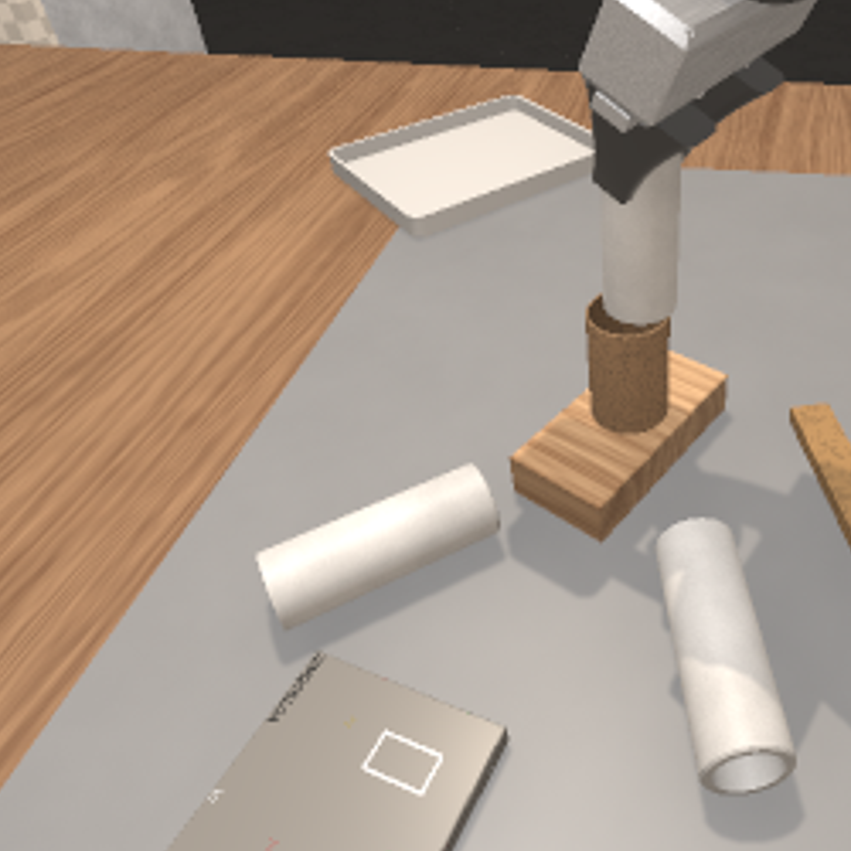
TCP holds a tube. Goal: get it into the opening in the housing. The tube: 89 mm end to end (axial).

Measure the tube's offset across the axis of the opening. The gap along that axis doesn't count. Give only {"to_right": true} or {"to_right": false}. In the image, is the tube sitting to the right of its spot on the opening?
{"to_right": true}

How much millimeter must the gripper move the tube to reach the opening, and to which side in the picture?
5 mm to the left
